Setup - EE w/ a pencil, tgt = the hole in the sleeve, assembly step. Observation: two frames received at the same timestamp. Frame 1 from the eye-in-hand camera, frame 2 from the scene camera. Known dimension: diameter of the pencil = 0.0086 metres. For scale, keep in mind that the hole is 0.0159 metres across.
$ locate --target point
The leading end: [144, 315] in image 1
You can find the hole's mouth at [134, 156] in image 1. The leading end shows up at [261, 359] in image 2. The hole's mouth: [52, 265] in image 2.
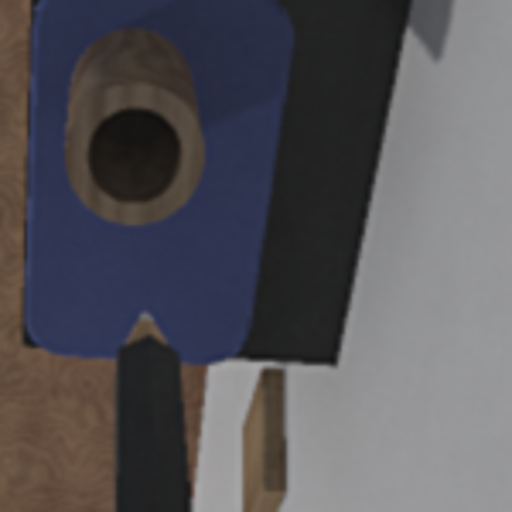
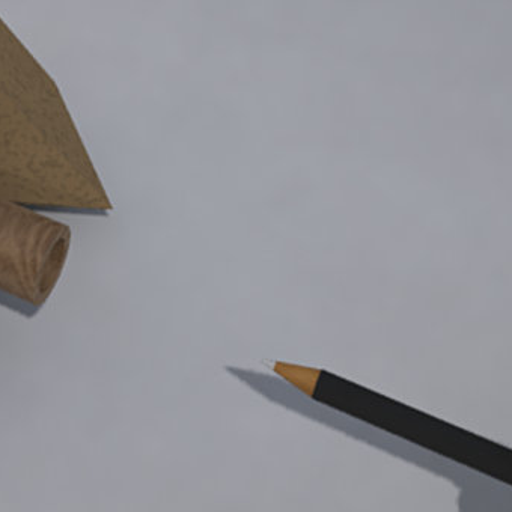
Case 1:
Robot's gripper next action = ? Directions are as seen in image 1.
It's lined up and straight, so guide it straight in.
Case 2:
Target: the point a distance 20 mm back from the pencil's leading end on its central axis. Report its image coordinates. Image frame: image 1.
[147, 390]
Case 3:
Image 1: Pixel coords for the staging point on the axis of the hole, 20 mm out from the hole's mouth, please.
[136, 199]
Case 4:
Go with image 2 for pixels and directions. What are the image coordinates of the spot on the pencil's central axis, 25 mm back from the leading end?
[360, 402]
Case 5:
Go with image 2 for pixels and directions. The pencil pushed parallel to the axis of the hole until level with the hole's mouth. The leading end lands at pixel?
[50, 269]
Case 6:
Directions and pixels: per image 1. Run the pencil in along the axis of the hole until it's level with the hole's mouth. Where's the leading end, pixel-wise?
[137, 162]
